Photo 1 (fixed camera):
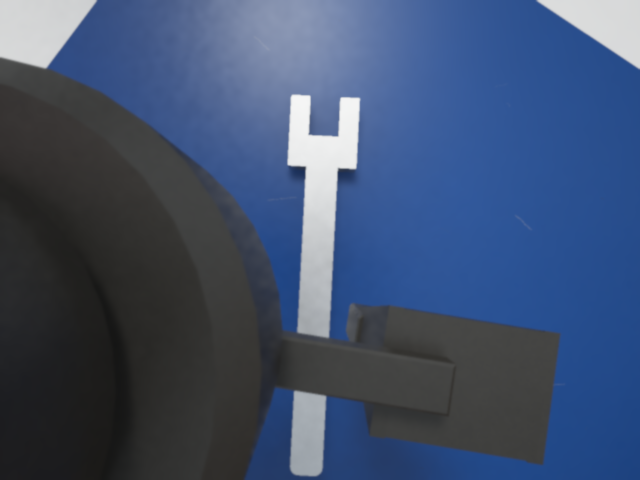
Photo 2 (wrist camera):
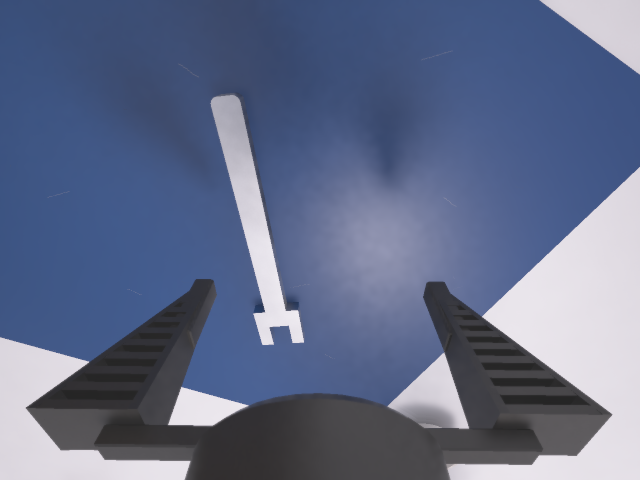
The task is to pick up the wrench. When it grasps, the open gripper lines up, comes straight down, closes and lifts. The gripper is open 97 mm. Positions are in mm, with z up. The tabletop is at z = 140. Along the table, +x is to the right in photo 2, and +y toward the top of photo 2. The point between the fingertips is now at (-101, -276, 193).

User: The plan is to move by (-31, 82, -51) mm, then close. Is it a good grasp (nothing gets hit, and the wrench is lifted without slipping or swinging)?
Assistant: No
